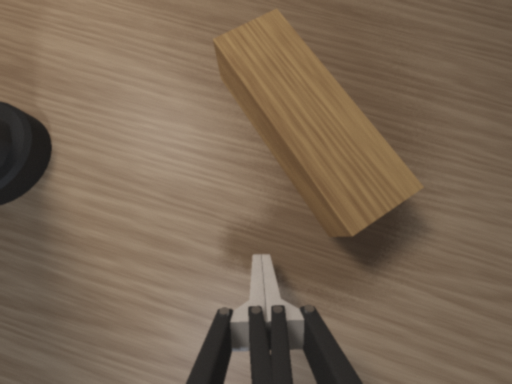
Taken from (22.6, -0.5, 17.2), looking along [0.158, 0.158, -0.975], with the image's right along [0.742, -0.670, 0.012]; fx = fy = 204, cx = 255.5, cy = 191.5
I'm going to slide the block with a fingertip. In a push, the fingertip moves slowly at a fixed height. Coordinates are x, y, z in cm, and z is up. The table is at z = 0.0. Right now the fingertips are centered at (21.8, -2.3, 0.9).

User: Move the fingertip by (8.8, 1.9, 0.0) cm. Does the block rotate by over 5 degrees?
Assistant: Yes.

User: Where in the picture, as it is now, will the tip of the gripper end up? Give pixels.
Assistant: (323, 173)

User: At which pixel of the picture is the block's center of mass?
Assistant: (302, 122)

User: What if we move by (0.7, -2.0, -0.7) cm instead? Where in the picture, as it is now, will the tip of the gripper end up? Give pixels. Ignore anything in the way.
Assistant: (285, 276)

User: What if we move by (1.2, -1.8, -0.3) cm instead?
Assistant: (288, 270)

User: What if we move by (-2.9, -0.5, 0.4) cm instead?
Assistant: (236, 299)

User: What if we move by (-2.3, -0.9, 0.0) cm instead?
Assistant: (247, 296)

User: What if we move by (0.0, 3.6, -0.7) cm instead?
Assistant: (231, 229)

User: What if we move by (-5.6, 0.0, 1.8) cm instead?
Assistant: (196, 331)

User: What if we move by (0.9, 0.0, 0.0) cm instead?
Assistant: (270, 256)
